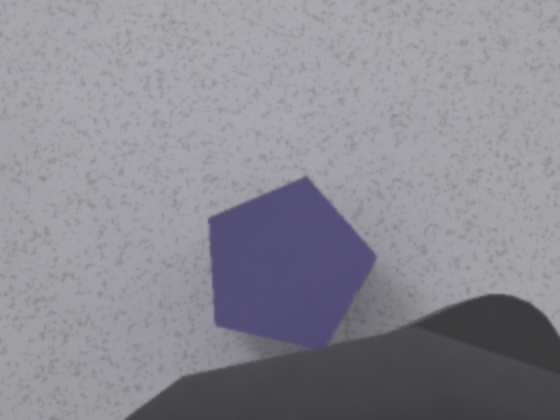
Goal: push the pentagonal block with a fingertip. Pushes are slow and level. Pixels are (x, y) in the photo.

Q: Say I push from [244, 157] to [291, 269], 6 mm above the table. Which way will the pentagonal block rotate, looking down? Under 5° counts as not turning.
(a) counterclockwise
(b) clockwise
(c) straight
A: c
